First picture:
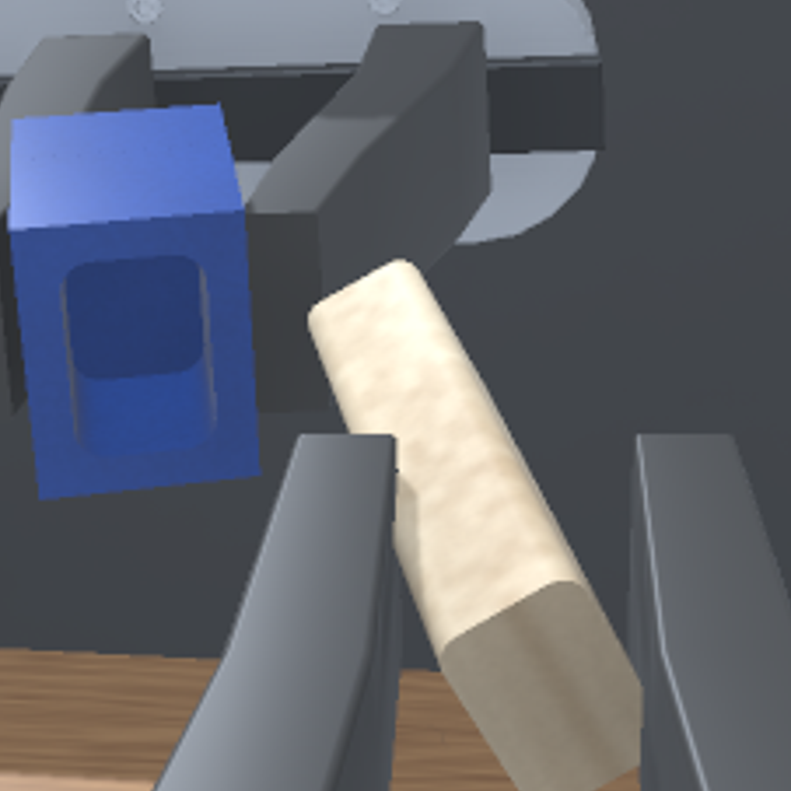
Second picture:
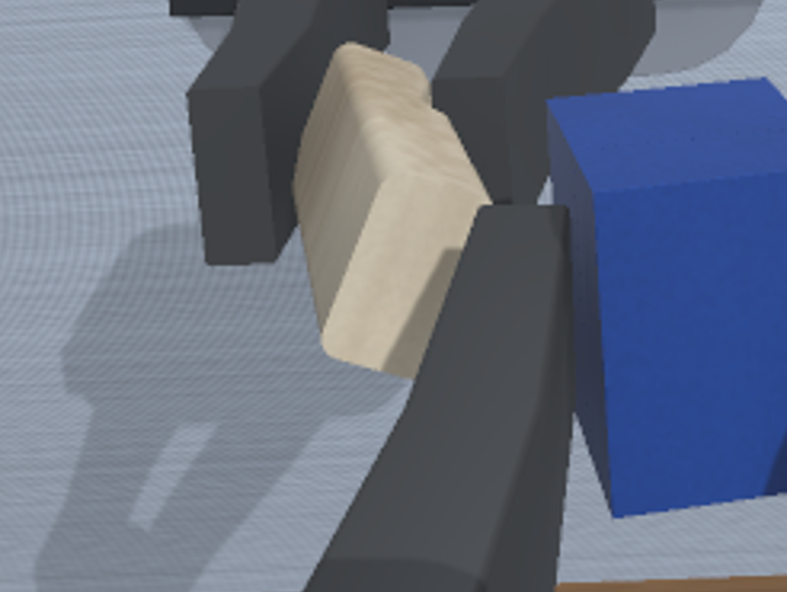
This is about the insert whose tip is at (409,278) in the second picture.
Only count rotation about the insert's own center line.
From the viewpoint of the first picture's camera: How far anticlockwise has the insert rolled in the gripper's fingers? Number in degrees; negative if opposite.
26

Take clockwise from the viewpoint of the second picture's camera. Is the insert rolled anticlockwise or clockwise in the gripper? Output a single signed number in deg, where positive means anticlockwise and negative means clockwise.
-26

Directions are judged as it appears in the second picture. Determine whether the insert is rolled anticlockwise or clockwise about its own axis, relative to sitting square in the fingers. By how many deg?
26° clockwise
